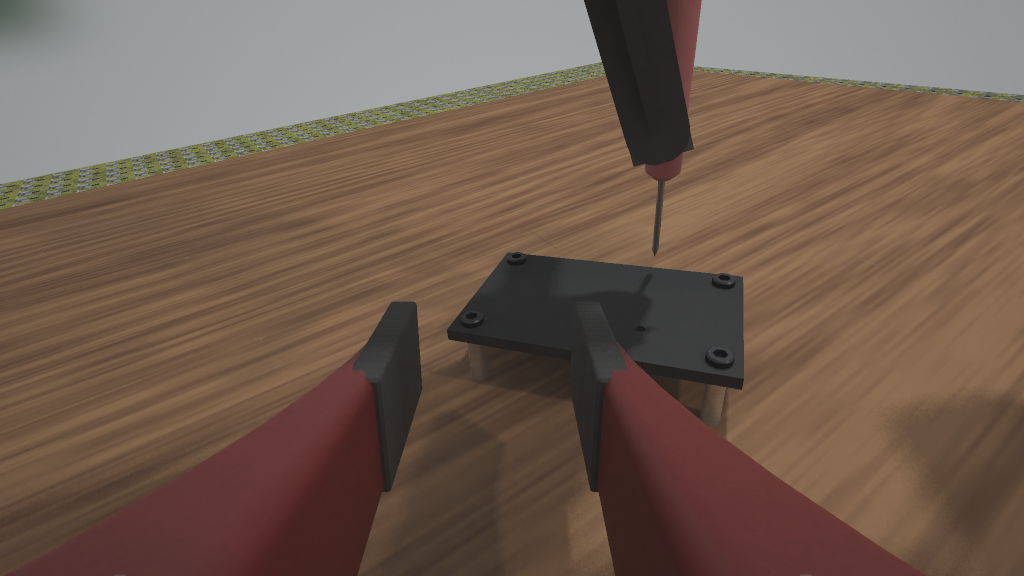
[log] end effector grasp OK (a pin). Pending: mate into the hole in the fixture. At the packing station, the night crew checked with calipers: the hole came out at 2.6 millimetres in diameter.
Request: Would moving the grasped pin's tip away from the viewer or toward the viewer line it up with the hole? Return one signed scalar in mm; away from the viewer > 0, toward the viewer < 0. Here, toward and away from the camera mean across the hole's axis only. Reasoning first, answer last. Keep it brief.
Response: Tip at (654, 256), hole at (640, 328)
Gap along the axis ≈ 5.2 mm
Pushed straight in, it lands at (653, 270)
Its miss has a component of 58.4 px away from the viewer
Scale that way ≈ 1.81 px/mm
Offset = 58.4 / 1.81 = 32.3 mm
Answer: -32.3
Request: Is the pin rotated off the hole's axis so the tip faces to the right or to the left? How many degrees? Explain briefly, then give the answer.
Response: Tip at (654, 256)
50 mm back along its center line: (669, 100)
If it were straight, that would be at (667, 88)
The difference has a component of 2.8 px to the right
At about 4.07 px/mm, that's 2.8 / 4.07 = 0.7 mm
Its top leans asin(0.7 / 50) = 1° that way, so its tip points to the left
Answer: left, 1°
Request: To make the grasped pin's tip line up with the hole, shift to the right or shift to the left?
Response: left
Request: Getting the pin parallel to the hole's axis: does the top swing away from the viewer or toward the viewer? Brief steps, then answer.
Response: If it were straight, the pin would be seen about 62° from end-on
It's seen about 51° from end-on
Its top leans 62 - 51 = 11° toward the viewer, so its tip points away from the viewer
Answer: away
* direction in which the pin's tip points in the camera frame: [0.11, 0.73, 0.67]
